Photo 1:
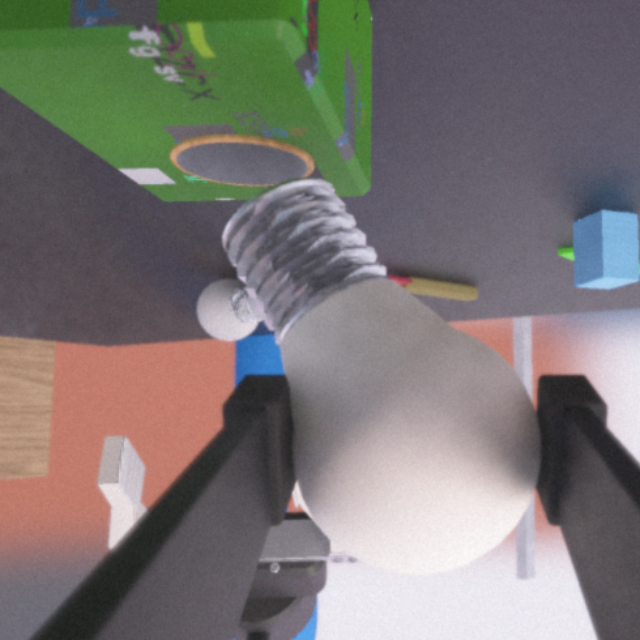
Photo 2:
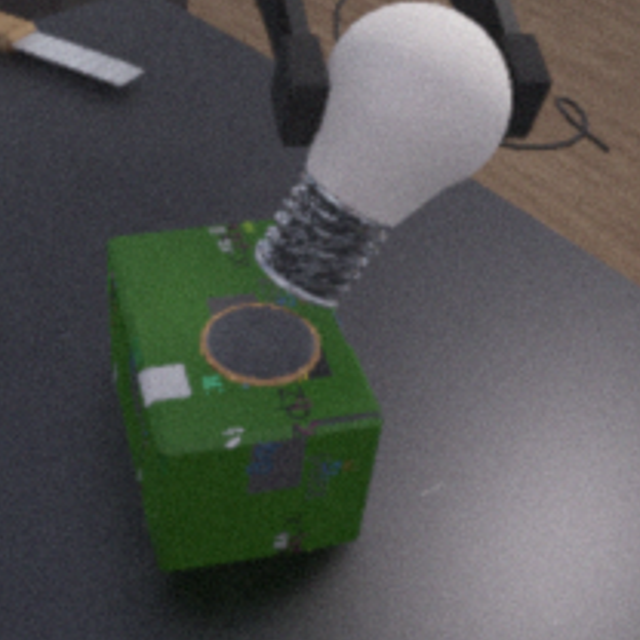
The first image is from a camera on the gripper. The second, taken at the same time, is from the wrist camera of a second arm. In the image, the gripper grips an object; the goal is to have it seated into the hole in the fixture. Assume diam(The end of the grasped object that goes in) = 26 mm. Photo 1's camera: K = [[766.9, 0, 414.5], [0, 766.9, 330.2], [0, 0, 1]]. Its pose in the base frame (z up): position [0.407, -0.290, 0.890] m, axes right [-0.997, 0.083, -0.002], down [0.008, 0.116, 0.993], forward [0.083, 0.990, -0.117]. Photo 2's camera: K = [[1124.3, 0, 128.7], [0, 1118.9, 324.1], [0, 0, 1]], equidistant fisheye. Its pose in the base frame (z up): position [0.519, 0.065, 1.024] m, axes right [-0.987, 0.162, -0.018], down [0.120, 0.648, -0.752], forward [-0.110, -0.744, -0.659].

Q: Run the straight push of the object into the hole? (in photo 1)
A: No. Swing the object's tail end 28 degrees left and 19 degrees away from the camera, pivoting on its leading end. Shift the object 7.3 mm left and 8.9 mm away from the camera. Then slide it straight in.
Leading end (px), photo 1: (277, 217)
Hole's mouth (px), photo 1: (243, 165)
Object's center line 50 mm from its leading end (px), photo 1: (404, 424)
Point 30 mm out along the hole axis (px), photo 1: (239, 303)
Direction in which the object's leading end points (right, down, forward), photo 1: [-0.52, -0.81, 0.28]
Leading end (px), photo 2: (294, 279)
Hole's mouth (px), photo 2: (260, 341)
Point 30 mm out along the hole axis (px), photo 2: (268, 245)
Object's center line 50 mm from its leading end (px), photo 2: (405, 112)
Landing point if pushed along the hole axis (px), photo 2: (290, 319)
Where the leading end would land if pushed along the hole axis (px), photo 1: (279, 153)
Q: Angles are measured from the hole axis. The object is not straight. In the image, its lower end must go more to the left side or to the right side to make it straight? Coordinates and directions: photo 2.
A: right
